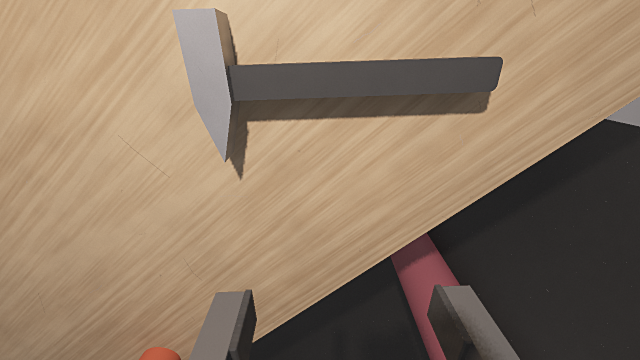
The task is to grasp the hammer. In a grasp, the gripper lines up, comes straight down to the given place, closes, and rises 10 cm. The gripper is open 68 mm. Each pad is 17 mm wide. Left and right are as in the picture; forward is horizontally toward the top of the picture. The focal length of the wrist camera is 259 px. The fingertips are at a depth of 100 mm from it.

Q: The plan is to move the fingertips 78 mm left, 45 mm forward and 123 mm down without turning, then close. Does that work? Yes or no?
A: Yes
